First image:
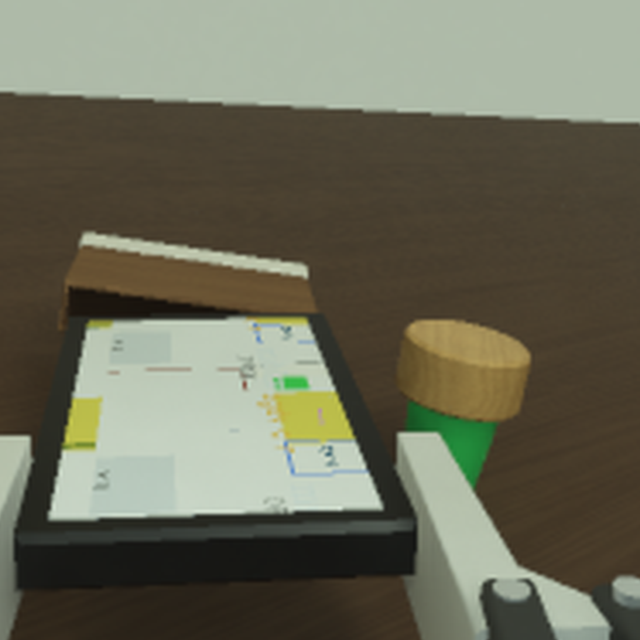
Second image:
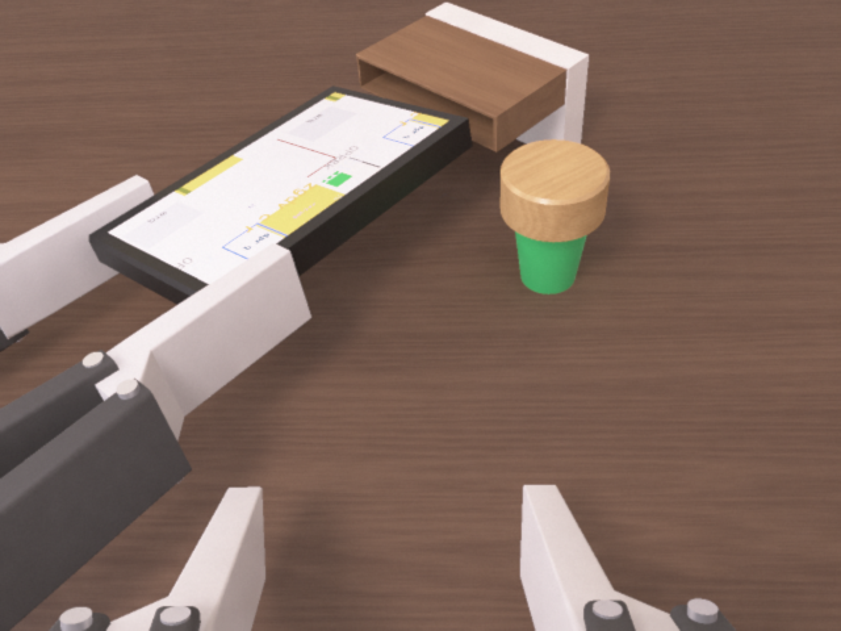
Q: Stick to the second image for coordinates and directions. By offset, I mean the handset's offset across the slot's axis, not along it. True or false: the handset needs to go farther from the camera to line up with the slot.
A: True
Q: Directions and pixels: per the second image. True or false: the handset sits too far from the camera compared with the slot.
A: False
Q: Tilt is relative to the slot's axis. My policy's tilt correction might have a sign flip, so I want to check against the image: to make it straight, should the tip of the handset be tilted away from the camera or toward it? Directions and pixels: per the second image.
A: The tip should be tilted toward the camera.
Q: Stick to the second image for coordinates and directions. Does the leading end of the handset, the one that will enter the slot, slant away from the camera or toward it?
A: away
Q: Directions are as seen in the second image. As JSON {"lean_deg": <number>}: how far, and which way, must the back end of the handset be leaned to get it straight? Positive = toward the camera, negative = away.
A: {"lean_deg": -2}
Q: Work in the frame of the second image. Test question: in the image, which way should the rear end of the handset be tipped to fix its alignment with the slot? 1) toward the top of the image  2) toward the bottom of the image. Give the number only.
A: 1
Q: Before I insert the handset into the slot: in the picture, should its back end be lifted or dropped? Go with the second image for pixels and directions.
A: Lifted
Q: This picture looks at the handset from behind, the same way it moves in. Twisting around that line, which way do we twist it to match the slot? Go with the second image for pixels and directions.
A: Clockwise.
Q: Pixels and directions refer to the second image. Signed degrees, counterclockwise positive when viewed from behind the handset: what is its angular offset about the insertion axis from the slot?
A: +9
